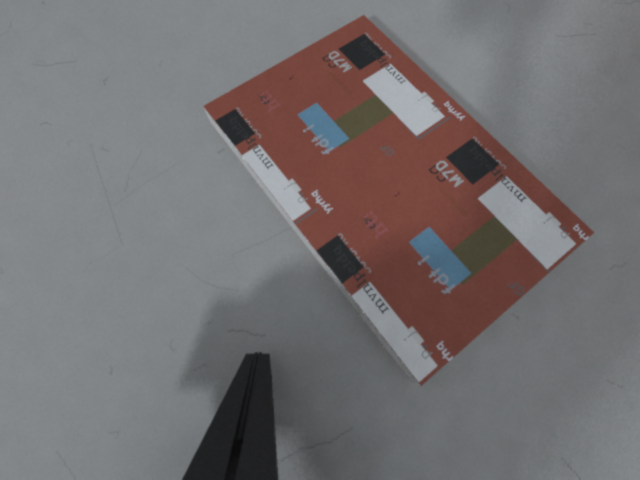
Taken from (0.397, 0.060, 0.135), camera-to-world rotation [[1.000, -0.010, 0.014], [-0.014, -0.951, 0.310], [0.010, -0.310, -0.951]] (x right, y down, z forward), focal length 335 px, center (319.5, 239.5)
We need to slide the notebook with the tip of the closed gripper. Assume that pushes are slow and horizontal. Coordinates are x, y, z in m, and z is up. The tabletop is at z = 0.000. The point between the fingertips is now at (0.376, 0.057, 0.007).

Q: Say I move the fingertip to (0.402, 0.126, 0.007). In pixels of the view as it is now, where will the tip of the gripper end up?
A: (327, 187)

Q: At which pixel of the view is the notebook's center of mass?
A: (384, 172)

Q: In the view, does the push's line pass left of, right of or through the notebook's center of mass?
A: Left of it

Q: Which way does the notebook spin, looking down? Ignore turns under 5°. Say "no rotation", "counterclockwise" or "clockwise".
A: clockwise

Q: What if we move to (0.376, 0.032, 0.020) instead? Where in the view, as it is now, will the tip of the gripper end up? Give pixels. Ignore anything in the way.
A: (248, 448)

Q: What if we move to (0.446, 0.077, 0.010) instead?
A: (447, 300)
